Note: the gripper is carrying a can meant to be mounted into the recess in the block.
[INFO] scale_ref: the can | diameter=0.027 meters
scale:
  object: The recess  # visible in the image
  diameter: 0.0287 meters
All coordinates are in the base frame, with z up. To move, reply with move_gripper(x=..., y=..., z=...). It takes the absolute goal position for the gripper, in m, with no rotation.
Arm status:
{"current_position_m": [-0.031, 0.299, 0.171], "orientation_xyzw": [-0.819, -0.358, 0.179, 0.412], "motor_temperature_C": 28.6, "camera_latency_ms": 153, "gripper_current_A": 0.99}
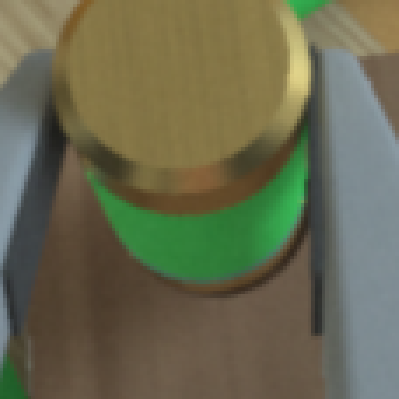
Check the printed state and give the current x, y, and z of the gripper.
[-0.031, 0.299, 0.171]
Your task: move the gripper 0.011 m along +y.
move_gripper(x=-0.031, y=0.310, z=0.171)
